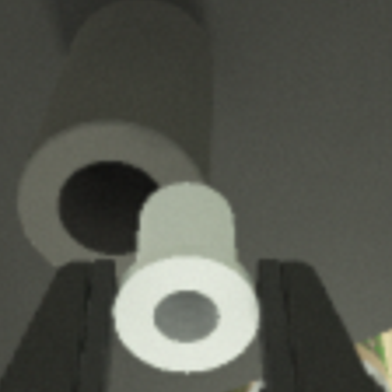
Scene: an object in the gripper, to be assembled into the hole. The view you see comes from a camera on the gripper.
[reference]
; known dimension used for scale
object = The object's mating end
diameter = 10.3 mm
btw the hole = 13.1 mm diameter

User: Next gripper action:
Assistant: Swing the object's back end 2° left, pivoting on its tip. Move the object 9 mm left and 3 mm away from the camera. Then guide it straight in.
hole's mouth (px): (112, 209)
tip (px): (186, 223)
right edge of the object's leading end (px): (232, 228)
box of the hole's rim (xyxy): [57, 160, 167, 255]
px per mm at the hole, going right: 8.5
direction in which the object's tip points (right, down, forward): [0.00, -0.60, 0.80]
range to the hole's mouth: 11.3 cm
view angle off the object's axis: 32°
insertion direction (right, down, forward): [0.04, -0.60, 0.80]
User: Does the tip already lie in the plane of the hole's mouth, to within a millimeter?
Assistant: no
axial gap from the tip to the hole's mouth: 6 mm
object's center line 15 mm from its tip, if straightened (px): (180, 304)
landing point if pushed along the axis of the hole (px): (188, 194)
